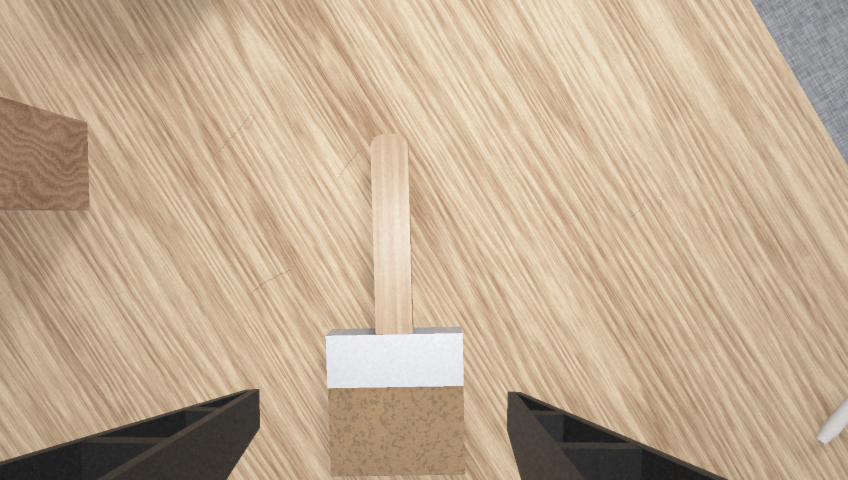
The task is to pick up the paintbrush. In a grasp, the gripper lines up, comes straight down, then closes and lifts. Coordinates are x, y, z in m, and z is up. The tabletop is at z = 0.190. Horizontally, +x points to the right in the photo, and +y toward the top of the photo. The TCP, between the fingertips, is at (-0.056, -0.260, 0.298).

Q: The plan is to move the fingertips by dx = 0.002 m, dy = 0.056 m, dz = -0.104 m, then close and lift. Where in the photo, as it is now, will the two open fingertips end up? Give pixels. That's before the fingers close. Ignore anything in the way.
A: (345, 207) and (473, 208)

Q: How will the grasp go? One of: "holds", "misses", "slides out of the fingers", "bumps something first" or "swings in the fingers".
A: holds

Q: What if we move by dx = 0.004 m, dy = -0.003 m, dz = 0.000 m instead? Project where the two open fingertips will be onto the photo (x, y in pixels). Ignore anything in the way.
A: (274, 420) and (521, 423)

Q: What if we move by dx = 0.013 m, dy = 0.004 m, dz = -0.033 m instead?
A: (338, 353) and (529, 354)
